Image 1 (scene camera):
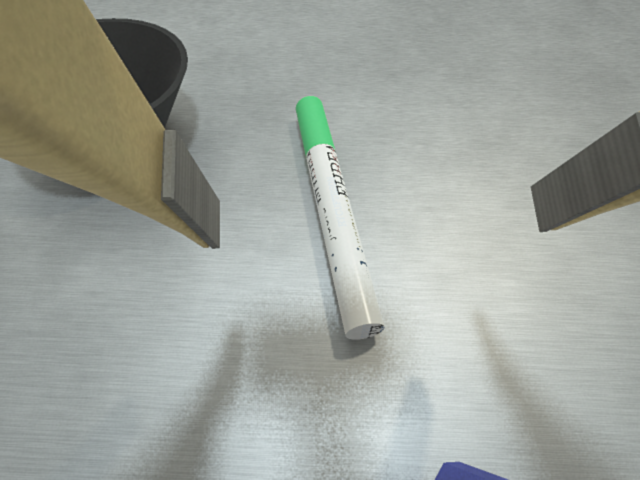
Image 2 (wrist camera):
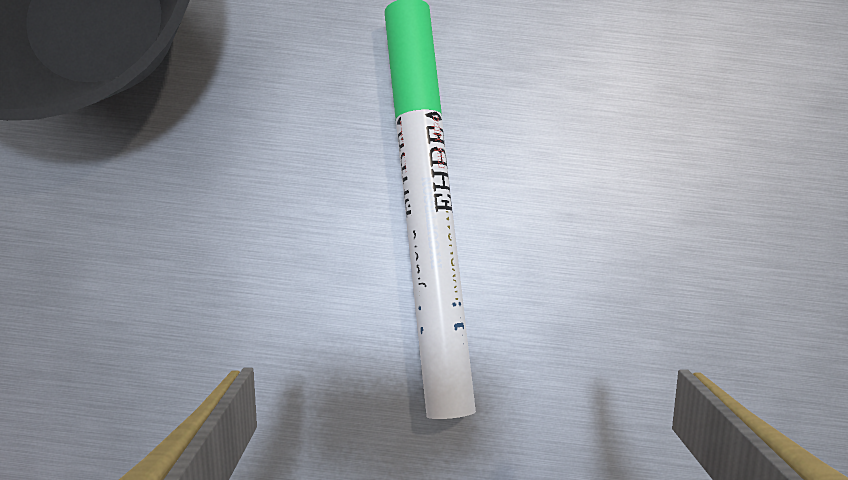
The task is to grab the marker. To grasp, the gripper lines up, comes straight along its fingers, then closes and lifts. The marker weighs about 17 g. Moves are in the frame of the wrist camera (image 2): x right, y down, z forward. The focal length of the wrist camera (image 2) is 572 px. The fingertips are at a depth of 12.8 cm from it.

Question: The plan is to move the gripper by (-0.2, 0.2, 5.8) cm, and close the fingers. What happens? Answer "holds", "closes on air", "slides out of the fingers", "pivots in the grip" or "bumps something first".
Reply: holds

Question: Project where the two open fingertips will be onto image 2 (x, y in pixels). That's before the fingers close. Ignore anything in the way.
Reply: (300, 355) and (588, 356)
